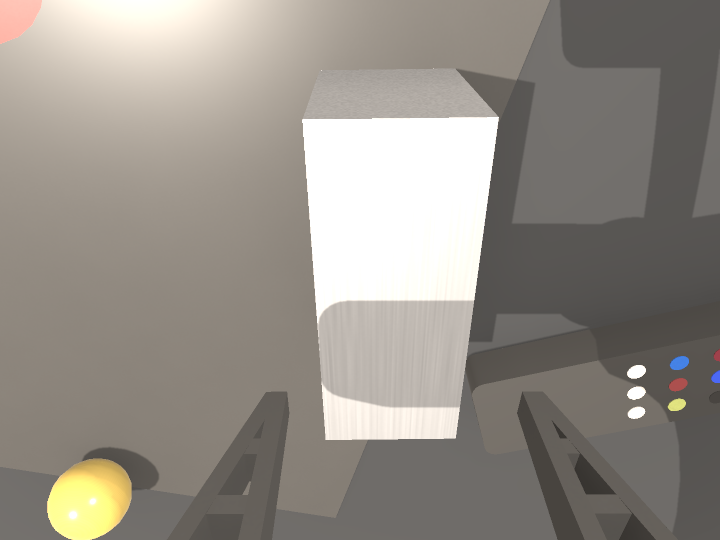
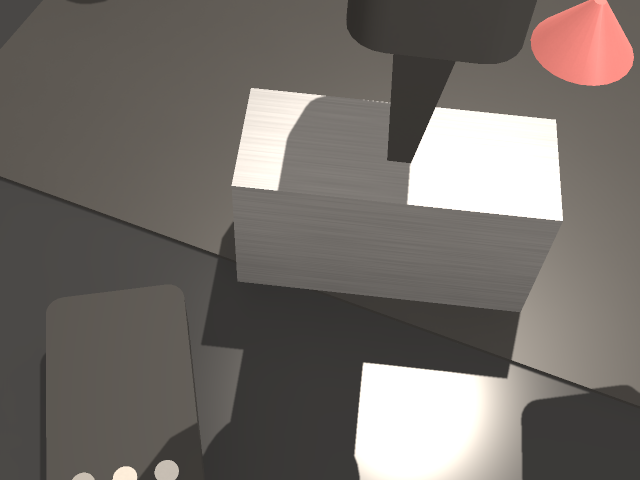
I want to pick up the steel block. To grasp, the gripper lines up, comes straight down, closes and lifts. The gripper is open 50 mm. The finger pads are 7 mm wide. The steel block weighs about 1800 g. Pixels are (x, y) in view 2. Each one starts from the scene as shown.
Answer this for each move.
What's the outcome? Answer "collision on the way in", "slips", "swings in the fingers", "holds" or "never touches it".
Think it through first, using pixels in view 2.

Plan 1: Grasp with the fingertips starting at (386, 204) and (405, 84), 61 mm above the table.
Way in: clear.
Between the pads: nothing. They close 5 mm short of it.
Answer: never touches it

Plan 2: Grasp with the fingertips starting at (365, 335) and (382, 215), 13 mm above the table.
Way in: a finger hits the steel block at (406, 139).
Answer: collision on the way in
